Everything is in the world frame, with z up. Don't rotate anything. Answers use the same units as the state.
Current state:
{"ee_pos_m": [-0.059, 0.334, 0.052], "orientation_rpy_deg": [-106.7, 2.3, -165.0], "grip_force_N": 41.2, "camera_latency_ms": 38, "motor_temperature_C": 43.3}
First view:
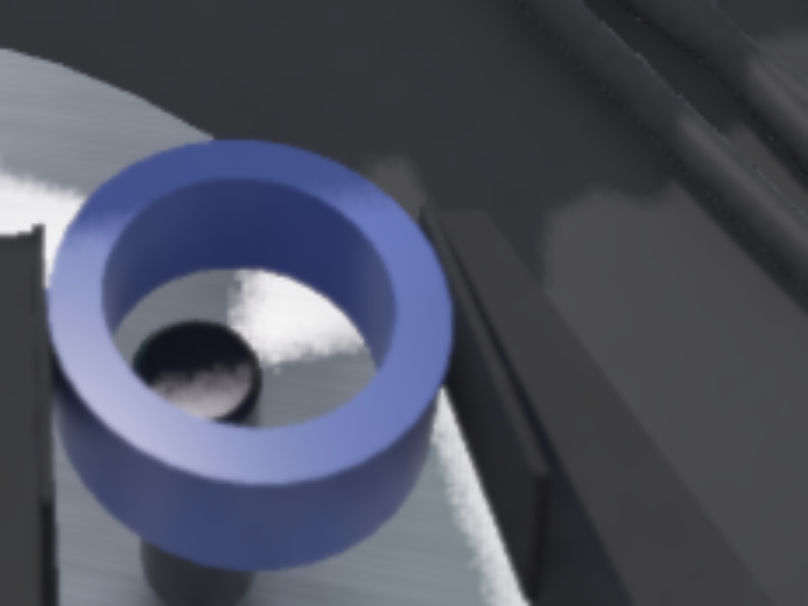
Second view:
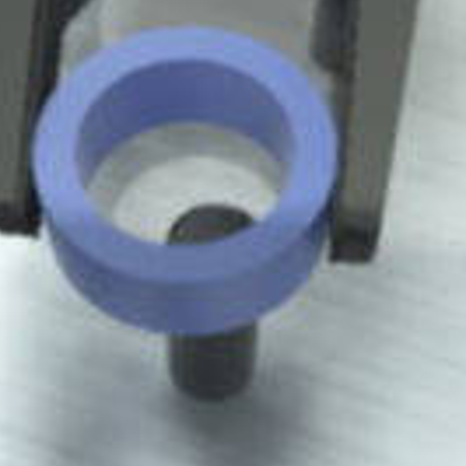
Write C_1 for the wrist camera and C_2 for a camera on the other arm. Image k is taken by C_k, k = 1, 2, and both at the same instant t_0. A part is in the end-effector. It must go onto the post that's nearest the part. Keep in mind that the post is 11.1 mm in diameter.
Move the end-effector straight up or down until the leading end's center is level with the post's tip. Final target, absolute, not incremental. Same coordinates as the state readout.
[-0.059, 0.334, 0.050]

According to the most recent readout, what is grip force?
41.2 N
